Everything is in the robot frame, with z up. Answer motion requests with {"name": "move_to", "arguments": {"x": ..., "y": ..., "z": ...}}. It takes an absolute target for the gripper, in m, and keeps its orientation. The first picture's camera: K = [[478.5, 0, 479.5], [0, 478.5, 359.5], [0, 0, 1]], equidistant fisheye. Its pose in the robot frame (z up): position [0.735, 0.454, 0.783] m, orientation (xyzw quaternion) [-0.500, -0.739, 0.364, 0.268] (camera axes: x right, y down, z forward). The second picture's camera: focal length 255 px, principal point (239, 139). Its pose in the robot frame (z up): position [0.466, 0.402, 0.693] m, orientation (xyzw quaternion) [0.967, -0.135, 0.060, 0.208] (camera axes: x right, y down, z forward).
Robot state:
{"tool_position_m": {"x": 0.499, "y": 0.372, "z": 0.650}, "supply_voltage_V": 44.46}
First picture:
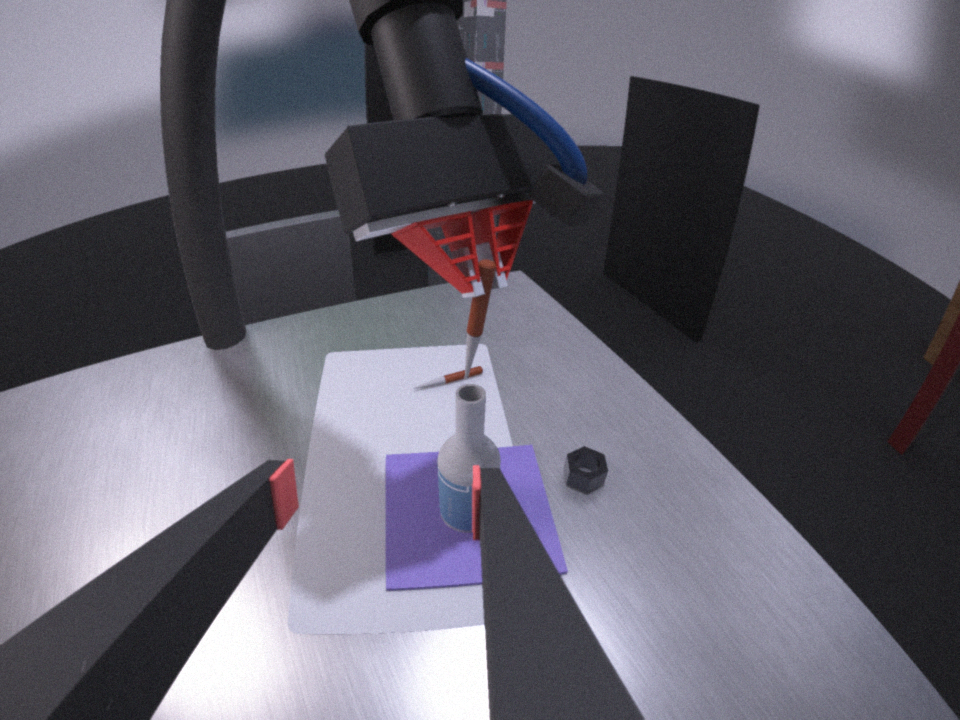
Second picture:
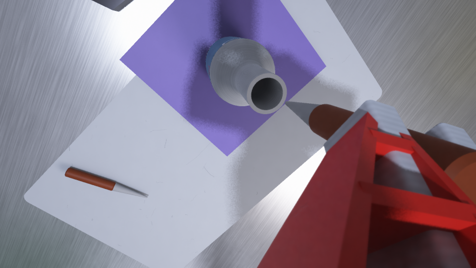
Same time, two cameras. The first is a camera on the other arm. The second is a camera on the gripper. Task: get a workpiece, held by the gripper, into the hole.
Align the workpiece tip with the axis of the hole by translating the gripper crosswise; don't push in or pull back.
{"name": "move_to", "arguments": {"x": 0.494, "y": 0.374, "z": 0.650}}

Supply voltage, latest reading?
44.46 V
